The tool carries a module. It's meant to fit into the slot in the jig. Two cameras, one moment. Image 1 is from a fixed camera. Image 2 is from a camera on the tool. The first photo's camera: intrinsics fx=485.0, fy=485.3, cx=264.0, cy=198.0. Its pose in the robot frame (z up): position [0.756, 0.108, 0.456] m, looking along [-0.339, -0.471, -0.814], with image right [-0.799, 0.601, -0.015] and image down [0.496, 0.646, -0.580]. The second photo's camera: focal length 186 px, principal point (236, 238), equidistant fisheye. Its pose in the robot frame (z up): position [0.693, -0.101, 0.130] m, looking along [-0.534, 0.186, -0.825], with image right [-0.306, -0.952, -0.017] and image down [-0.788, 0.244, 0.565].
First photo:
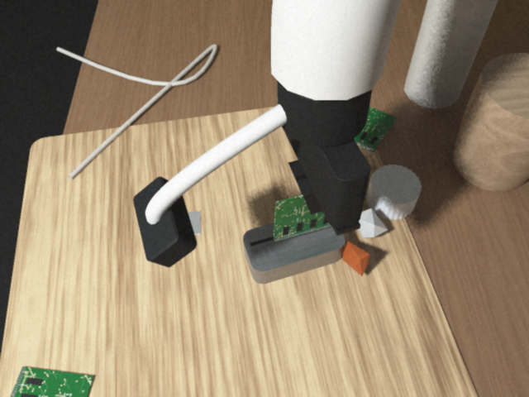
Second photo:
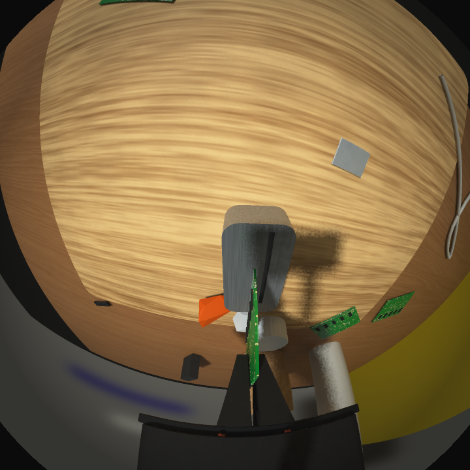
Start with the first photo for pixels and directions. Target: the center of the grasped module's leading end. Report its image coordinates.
(309, 231)

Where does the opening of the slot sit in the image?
(286, 234)

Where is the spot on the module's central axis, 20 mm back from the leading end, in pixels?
(311, 221)

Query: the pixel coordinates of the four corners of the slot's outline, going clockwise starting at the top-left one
(249, 243), (321, 222), (322, 225), (250, 246)

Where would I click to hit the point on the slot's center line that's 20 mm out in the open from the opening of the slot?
(287, 223)

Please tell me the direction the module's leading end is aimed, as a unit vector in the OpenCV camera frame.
[-0.02, 0.57, 0.82]

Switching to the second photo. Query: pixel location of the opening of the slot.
(265, 274)

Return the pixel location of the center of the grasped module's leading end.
(250, 301)

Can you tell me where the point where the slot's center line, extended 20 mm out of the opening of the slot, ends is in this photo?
(268, 294)

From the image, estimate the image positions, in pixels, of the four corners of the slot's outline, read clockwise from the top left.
(269, 231), (275, 232), (262, 303), (258, 303)

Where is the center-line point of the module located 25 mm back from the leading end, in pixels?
(250, 328)

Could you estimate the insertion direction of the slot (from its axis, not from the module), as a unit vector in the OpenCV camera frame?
[0.02, -0.57, 0.82]

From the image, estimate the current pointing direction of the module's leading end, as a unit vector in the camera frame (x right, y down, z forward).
[0.04, -0.59, 0.81]

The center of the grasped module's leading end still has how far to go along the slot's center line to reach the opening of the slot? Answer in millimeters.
11.5 mm

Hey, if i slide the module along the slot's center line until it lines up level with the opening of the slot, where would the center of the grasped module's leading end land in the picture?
(250, 290)

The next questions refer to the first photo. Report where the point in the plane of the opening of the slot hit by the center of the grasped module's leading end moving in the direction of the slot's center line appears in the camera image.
(308, 237)

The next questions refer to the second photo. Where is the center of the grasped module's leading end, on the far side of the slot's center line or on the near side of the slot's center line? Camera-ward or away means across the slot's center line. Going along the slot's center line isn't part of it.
far side

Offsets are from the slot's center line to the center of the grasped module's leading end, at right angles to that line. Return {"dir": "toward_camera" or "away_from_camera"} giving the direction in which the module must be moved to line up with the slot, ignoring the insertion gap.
{"dir": "toward_camera"}

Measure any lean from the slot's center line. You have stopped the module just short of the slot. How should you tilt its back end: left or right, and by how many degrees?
Right, 2°

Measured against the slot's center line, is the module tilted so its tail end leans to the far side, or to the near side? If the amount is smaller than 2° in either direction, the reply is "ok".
ok

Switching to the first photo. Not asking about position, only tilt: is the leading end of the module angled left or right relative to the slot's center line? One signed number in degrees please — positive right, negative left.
-2

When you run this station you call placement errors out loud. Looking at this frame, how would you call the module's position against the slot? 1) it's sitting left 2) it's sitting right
2

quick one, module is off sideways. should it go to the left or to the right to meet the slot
to the left
